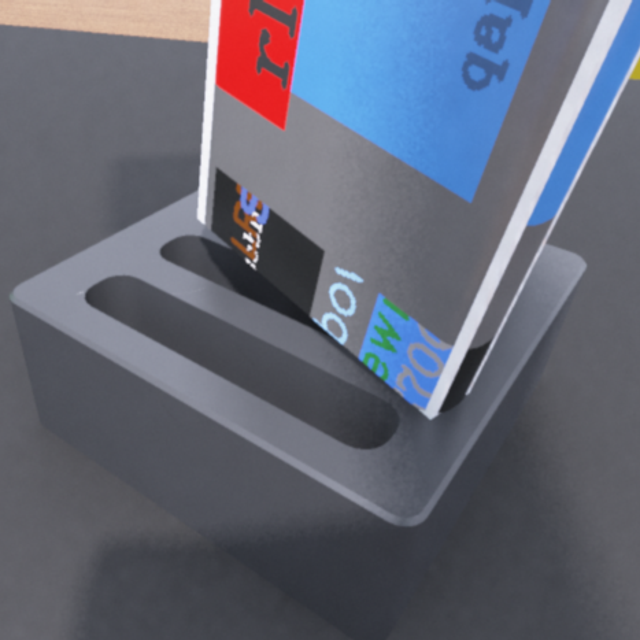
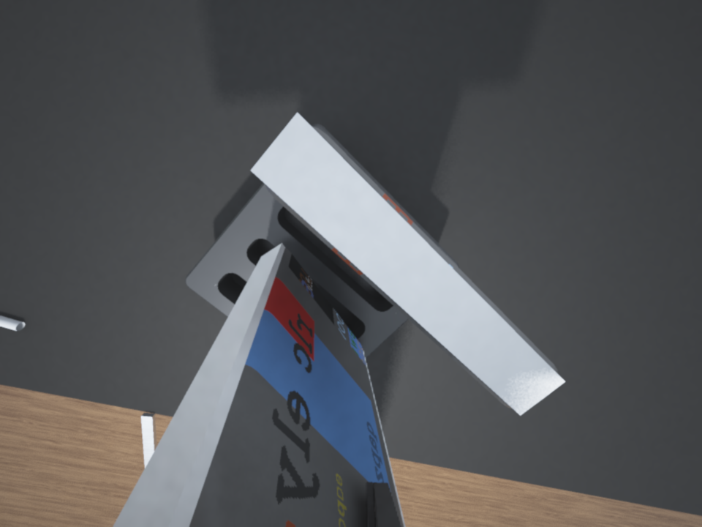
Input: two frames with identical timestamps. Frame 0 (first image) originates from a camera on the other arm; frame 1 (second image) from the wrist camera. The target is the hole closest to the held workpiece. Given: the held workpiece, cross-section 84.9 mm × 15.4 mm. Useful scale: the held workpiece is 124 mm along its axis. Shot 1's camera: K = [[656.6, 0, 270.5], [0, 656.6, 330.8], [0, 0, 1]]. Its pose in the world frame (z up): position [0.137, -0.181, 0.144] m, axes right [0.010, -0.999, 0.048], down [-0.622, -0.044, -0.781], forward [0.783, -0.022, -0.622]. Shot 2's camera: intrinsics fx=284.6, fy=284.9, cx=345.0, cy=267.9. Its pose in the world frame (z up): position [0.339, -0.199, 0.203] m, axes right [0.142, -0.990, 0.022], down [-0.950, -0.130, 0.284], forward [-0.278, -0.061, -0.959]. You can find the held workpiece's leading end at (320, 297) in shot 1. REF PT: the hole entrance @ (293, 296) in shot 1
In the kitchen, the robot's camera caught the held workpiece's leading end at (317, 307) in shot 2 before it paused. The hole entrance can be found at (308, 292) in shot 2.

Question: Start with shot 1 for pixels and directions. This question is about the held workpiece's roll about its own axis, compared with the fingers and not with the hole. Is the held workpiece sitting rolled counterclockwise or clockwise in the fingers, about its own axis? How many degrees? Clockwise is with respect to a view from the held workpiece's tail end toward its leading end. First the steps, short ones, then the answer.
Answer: Across its leading end, its midline runs from (218, 212) to (452, 407)
Square in the fingers, that would run from (291, 203) to (361, 433)
So it's rolled about 31° counterclockwise
Final answer: Counterclockwise, 31°

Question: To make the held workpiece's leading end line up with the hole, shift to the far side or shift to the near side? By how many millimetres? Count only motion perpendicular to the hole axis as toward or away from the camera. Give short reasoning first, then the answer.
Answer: Shot 1: leading end at (320, 297), hole at (293, 296)
Shot 2: leading end at (317, 307), hole at (308, 292)
Let g be the gap along the axis, d the offset away from shot 1's camera, and s the offset to the right in shot 1
s ≈ 6.7 mm
In shot 1 it looks 0.4 mm out along the axis: 0.82 g + 0.58 d - 0.01 s = 0.4
In shot 2 it looks 7.1 mm out along the axis: 0.38 g - 0.92 d - 0.05 s = 7.1
Solving: g = 4.9 mm, d = -6.1 mm
Final answer: Far side, 6.1 mm

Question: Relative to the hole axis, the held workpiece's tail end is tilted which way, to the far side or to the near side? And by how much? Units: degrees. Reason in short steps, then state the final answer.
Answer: If it were straight, the held workpiece would be seen about 55° from end-on
It's seen about 51° from end-on
Its tail end leans 55 - 51 = 4° to the near side, so its leading end points to the far side
Final answer: Near side, 4°

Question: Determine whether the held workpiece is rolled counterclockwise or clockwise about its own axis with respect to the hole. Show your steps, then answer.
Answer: Across its leading end, its midline runs from (218, 212) to (452, 407)
Matched to the hole, that would run from (190, 225) to (476, 383)
So it's rolled about 14° clockwise
Final answer: Clockwise

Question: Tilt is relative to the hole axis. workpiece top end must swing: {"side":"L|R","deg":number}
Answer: {"side":"L","deg":5}

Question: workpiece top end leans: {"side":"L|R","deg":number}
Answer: {"side":"R","deg":5}
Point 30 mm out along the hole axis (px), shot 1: (302, 190)
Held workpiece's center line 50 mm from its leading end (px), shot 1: (366, 101)
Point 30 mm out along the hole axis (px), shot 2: (302, 315)
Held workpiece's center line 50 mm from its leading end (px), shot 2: (317, 366)
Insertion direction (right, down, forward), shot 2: [-0.02, -0.28, 0.96]
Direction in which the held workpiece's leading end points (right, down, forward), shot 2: [-0.09, -0.37, 0.93]
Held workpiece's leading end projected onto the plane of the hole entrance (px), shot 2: (317, 304)
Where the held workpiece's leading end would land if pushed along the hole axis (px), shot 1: (318, 313)

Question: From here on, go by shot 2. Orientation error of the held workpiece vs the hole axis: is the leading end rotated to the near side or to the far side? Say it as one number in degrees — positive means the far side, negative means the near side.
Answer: -4

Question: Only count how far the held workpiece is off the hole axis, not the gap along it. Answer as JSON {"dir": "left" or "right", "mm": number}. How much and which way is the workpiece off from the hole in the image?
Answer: {"dir": "right", "mm": 6.7}

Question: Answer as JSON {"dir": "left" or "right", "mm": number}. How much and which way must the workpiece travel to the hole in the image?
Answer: {"dir": "left", "mm": 6.7}
